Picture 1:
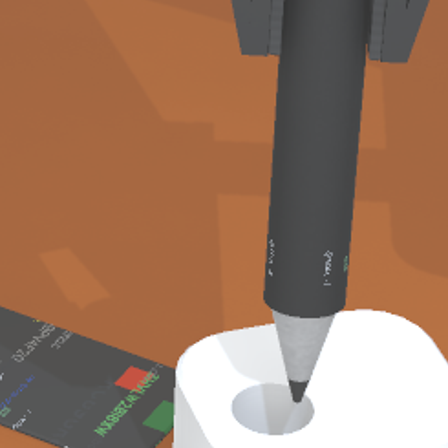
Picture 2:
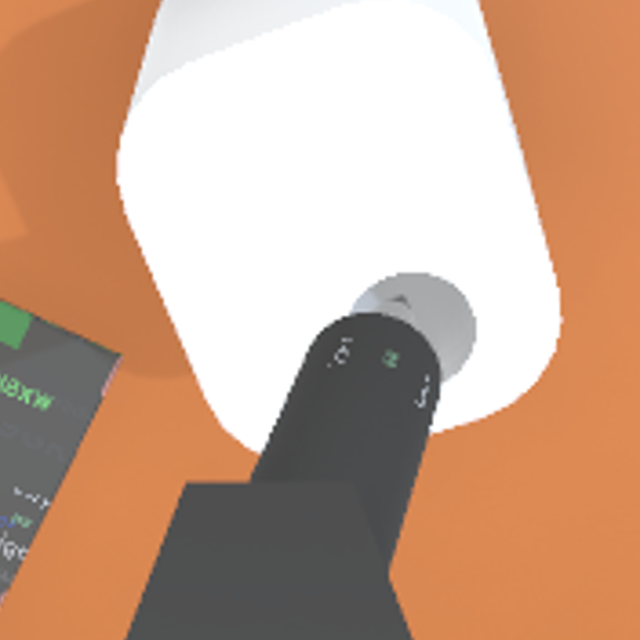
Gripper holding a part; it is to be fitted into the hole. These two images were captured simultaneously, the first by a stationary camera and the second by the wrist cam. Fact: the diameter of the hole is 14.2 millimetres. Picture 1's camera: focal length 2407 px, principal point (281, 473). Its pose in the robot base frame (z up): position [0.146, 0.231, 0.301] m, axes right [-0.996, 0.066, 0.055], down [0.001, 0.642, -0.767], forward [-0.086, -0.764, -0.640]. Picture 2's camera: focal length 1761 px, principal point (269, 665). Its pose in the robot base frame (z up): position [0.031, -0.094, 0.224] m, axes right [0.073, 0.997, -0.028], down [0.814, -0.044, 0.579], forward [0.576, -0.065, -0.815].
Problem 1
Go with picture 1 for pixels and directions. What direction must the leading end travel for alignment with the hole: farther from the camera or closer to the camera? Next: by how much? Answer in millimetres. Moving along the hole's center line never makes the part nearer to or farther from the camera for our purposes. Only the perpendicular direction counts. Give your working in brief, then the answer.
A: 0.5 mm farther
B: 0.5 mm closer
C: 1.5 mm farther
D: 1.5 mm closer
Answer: Picture 1: leading end at (297, 400), hole at (272, 408)
Picture 2: leading end at (400, 301), hole at (411, 333)
Let g be the gap along the axis, d the offset away from picture 1's camera, and s the offset to the right in picture 1
s ≈ 4.0 mm
In picture 1 it looks 1.6 mm out along the axis: 0.79 g + 0.62 d = 1.6
In picture 2 it looks -0.8 mm across the axis (right is positive): -0.99 d + 0.17 s = -0.8
Solving: g = 0.9 mm, d = 1.5 mm
=> D

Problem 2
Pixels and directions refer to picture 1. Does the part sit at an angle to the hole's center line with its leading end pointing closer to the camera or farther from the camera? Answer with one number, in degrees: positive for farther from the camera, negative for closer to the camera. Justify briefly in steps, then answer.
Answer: Leading end at (297, 400)
50 mm back along its center line: (317, 125)
If it were straight, that would be at (315, 151)
The difference has a component of 30.0 px farther from the camera
At about 3.35 px/mm, that's 30.0 / 3.35 = 9.0 mm
Its tail end leans asin(9.0 / 50) = 10° that way, so its leading end points closer to the camera
=> -10

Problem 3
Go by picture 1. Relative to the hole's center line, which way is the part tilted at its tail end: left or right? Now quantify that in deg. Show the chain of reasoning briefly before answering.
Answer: Leading end at (297, 400)
50 mm back along its center line: (317, 125)
If it were straight, that would be at (315, 151)
The difference has a component of 0.1 px right
At about 6.29 px/mm, that's 0.1 / 6.29 = 0.0 mm
Its tail end leans asin(0.0 / 50) = 0° that way
=> 0°
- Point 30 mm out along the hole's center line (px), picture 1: (282, 264)
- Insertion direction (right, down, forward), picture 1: [-0.05, 0.77, 0.64]
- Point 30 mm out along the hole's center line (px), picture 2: (423, 468)
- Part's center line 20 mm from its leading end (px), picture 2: (370, 382)
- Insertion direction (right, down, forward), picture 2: [0.03, -0.58, 0.81]
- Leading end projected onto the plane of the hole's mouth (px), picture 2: (400, 297)
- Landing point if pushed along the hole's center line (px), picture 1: (296, 405)

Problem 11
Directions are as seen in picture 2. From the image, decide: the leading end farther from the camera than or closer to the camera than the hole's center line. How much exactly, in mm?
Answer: 4.2 mm closer

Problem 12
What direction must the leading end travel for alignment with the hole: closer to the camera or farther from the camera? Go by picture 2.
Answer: Farther
